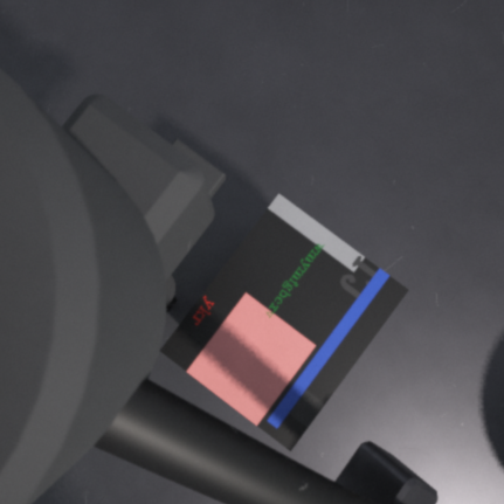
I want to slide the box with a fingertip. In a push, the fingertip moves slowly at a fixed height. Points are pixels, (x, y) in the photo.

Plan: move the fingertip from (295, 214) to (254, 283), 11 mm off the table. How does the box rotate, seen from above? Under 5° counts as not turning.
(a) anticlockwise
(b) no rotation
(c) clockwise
a

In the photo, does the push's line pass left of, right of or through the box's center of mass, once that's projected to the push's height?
Left of it

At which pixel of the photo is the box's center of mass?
(275, 317)
